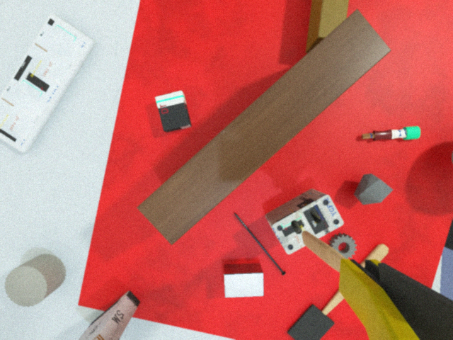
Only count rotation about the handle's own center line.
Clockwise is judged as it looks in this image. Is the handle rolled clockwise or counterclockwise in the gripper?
counterclockwise

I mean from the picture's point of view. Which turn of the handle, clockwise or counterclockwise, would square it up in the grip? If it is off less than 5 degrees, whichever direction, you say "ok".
clockwise
